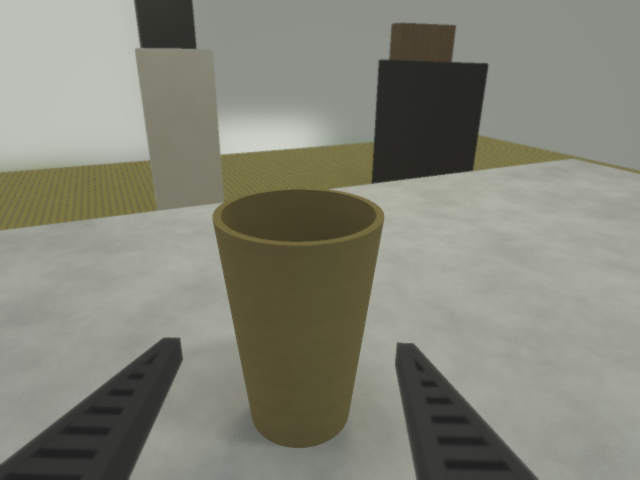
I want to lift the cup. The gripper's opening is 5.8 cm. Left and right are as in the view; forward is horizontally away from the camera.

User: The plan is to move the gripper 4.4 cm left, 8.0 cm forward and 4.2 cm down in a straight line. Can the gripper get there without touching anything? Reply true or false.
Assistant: false
